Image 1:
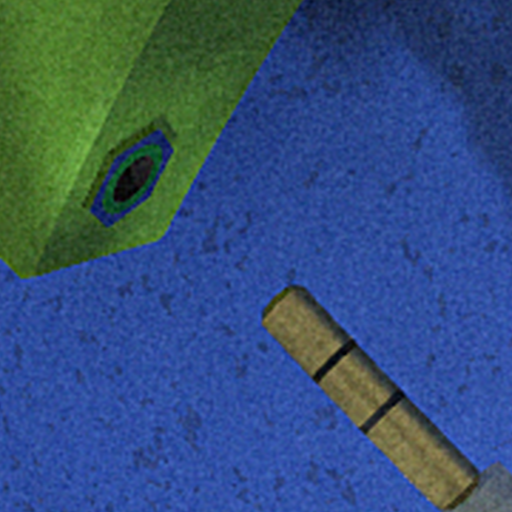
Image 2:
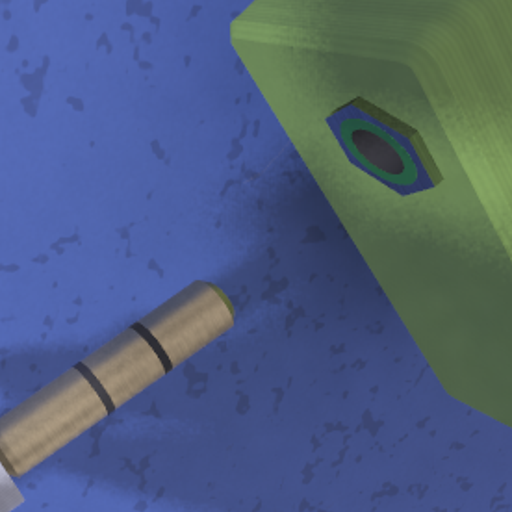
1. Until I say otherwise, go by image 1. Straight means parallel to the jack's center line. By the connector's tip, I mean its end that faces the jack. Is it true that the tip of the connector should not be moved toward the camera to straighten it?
Yes
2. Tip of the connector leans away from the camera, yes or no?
No
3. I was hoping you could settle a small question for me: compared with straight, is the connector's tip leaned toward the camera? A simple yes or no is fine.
Yes
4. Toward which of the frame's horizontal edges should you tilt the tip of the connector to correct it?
Toward the bottom edge
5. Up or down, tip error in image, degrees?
Up 8°
